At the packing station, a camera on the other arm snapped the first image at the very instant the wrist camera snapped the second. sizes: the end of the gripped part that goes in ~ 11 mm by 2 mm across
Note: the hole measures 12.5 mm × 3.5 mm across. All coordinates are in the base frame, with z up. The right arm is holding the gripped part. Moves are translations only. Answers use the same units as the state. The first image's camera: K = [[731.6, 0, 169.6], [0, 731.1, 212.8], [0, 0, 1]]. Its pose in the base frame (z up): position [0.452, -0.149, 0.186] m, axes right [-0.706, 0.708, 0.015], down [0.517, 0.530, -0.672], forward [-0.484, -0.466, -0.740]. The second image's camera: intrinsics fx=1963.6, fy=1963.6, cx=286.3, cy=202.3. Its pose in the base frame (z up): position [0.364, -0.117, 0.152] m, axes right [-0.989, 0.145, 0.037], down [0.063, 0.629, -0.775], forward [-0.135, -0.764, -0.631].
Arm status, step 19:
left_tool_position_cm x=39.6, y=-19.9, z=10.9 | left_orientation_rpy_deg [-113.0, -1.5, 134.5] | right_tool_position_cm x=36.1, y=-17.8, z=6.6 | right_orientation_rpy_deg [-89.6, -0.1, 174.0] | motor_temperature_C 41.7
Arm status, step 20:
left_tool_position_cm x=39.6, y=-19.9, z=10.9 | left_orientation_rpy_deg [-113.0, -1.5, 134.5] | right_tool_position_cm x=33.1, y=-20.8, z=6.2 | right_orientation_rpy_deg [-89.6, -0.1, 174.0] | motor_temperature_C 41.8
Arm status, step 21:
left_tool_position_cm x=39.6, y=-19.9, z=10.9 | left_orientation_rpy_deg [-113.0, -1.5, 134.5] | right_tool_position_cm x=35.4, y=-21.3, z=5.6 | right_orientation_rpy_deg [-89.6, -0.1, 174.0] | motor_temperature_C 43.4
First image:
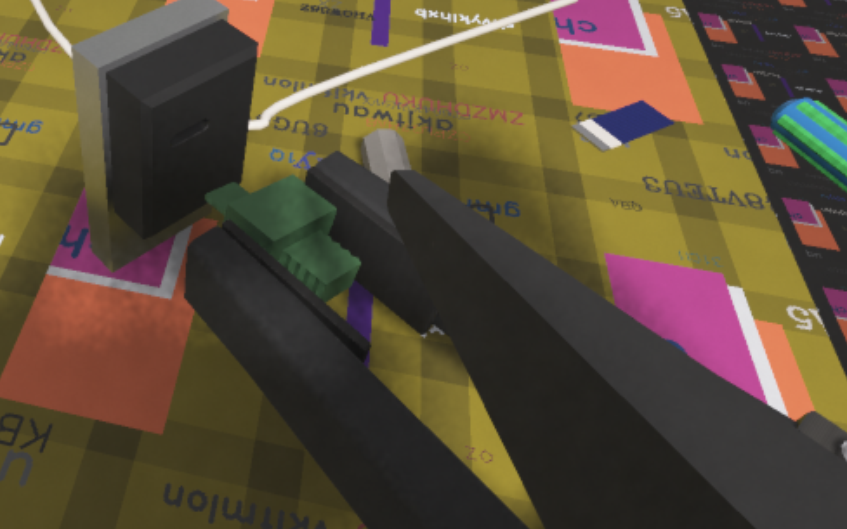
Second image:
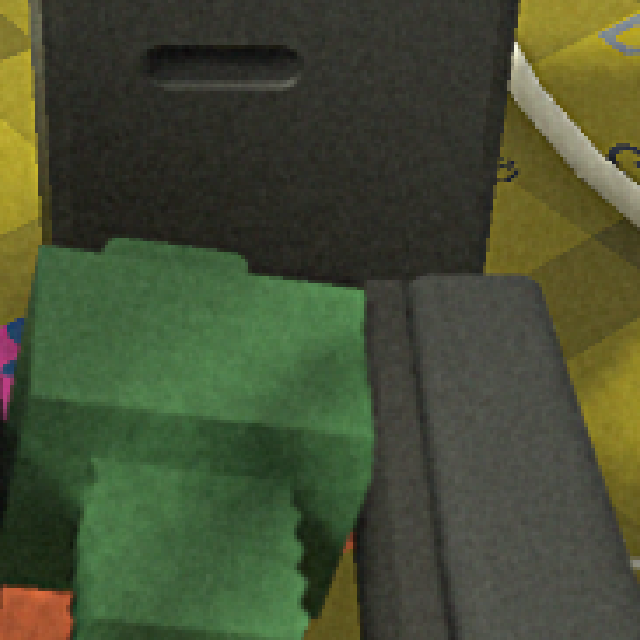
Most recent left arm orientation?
[-113.0, -1.5, 134.5]
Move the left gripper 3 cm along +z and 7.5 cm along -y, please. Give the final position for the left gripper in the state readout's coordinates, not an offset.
x=39.6, y=-27.4, z=13.9
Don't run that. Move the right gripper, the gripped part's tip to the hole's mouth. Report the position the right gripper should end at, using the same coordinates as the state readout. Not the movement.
x=34.9, y=-22.8, z=6.2
